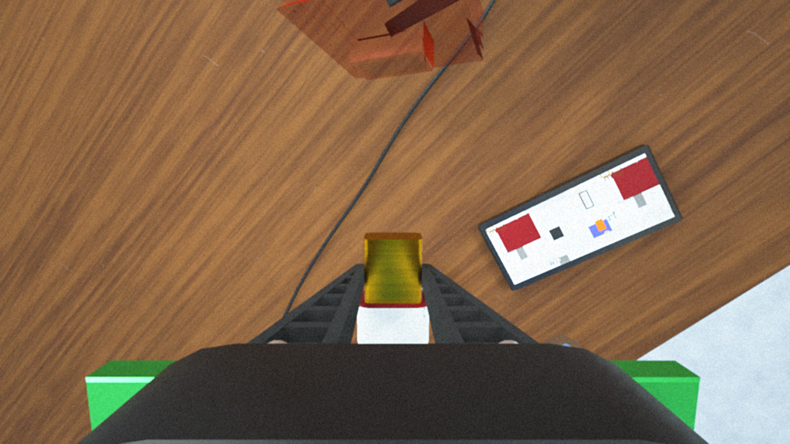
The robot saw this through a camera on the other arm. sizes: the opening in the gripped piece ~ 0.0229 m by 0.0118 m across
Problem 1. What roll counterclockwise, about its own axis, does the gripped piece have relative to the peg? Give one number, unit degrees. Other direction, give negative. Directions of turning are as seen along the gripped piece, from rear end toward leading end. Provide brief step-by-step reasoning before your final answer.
Across its leading end, its midline runs from [357, 72] to [428, 61]
Matched to the peg, that would run from [354, 66] to [429, 67]
So it's rolled about 21° clockwise
Answer: -21

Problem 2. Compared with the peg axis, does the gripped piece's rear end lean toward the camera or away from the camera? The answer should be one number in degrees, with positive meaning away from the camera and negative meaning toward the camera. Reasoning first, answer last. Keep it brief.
If it were straight, the gripped piece would be seen about 101° from end-on
It's seen about 114° from end-on
Its rear end leans 114 - 101 = 13° away from the camera, so its leading end points toward the camera
Answer: 13

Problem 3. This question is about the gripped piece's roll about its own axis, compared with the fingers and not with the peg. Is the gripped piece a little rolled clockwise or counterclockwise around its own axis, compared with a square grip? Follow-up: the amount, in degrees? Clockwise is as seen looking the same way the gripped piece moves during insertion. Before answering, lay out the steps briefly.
Across its leading end, its midline runs from [357, 72] to [428, 61]
Square in the fingers, that would run from [354, 66] to [429, 67]
So it's rolled about 21° clockwise
Answer: Clockwise, 21°
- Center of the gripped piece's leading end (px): [391, 67]
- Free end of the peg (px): [393, 235]
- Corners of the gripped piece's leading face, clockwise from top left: [347, 62], [422, 50], [434, 71], [366, 80]
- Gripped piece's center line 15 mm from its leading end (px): [392, 26]
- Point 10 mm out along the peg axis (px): [393, 210]
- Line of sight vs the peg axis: 76°
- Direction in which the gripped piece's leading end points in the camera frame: [-0.02, 1.00, -0.02]
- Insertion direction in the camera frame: [0.00, 0.98, 0.21]
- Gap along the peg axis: 62.8 mm
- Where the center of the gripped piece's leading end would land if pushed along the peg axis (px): [392, 234]
